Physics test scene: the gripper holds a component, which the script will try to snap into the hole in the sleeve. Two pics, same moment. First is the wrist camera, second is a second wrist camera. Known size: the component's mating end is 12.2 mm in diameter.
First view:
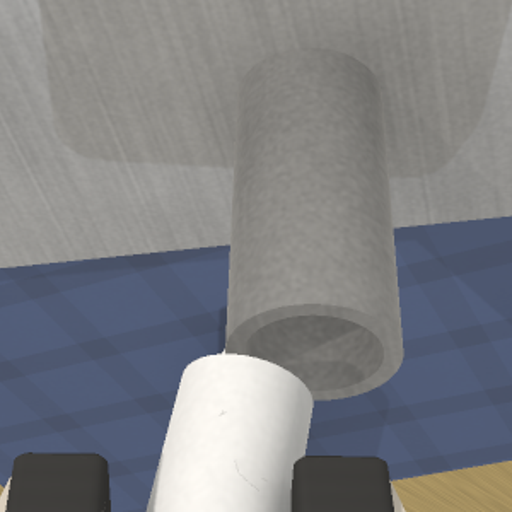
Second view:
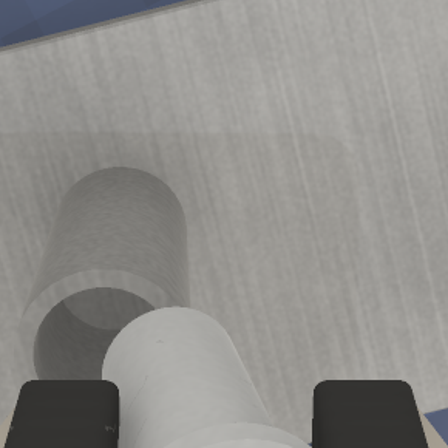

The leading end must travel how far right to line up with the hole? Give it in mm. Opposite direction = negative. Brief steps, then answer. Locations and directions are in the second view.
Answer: Leading end at (169, 371), hole at (103, 354)
Gap along the axis ≈ 4.1 mm
Pushed straight in, it lands at (169, 350)
Its miss has a component of 65.7 px right
Scale that way ≈ 10.79 px/mm
Offset = 65.7 / 10.79 = 6.1 mm
=> -6.1

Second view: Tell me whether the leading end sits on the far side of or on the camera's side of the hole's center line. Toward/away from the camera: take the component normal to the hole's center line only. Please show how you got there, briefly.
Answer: The second view: leading end at (169, 371), hole at (103, 354)
The first view: leading end at (246, 392), hole at (313, 354)
Let g be the gap along the axis, d the offset away from the second view's camera, and s the offset to the right in the second view
s ≈ 6.1 mm
In the second view it looks 0.8 mm out along the axis: 0.44 g + 0.89 d - 0.06 s = 0.8
In the first view it looks 3.4 mm out along the axis: 0.85 g - 0.52 d - 0.08 s = 3.4
Solving: g = 4.1 mm, d = -0.7 mm
=> Camera's side

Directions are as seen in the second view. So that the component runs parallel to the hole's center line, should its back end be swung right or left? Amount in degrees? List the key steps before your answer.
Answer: Leading end at (169, 371)
10 mm back along its center line: (190, 431)
If it were straight, that would be at (170, 432)
The difference has a component of 20.6 px right
At about 12.59 px/mm, that's 20.6 / 12.59 = 1.6 mm
Its back end leans asin(1.6 / 10) = 9° that way, so its leading end points left
=> 9° left

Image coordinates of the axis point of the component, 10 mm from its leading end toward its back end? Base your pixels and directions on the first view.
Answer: (224, 496)

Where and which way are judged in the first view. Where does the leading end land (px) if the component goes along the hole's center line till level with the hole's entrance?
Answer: (248, 352)

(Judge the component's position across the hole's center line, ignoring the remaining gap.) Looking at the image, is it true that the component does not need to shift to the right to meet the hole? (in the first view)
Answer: No

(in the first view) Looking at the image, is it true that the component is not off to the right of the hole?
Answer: Yes
